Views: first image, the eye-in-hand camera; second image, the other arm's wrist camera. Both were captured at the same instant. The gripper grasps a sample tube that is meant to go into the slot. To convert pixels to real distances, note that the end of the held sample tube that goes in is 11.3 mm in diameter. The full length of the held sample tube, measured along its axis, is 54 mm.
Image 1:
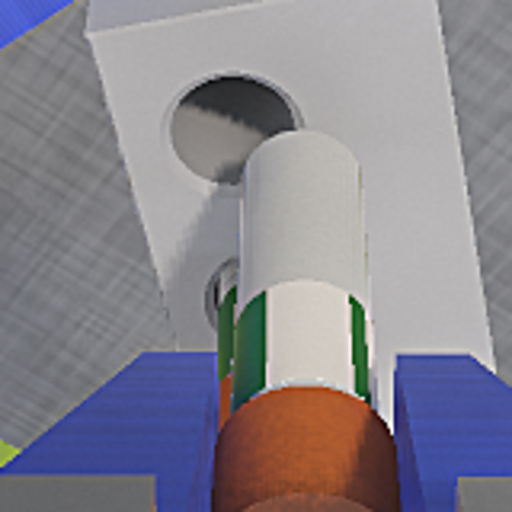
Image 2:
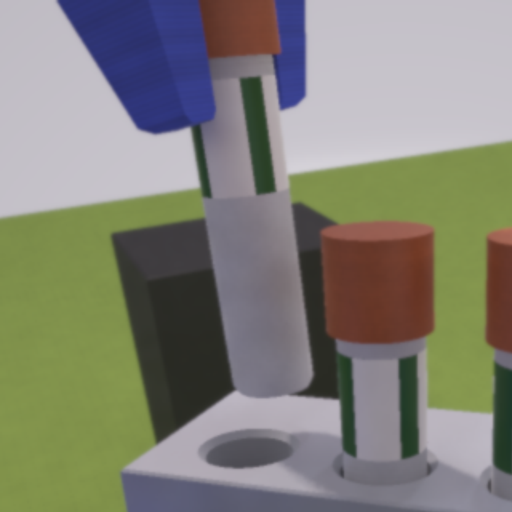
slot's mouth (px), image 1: [232, 137]
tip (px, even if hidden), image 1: [301, 178]
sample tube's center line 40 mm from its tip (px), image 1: [305, 440]
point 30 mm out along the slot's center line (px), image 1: [232, 321]
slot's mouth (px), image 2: [249, 447]
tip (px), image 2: [274, 385]
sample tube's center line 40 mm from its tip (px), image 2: [229, 79]
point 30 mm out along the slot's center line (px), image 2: [226, 228]
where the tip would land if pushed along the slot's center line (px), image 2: [278, 432]
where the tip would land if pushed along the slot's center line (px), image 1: [299, 139]
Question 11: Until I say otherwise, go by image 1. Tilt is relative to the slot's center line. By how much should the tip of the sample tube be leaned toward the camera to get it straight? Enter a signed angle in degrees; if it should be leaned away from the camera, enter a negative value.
2.9°
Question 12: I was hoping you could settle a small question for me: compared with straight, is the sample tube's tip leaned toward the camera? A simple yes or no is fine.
No
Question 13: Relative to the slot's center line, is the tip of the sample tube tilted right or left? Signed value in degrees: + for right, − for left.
1.4
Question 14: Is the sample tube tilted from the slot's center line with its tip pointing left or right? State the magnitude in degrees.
right, 1.4°
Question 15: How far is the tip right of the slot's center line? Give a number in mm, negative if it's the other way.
6
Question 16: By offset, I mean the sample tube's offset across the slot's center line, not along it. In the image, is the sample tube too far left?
No
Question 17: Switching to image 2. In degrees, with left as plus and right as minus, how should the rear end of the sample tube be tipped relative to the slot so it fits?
-3.1°
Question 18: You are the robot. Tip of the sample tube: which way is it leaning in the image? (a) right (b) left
a
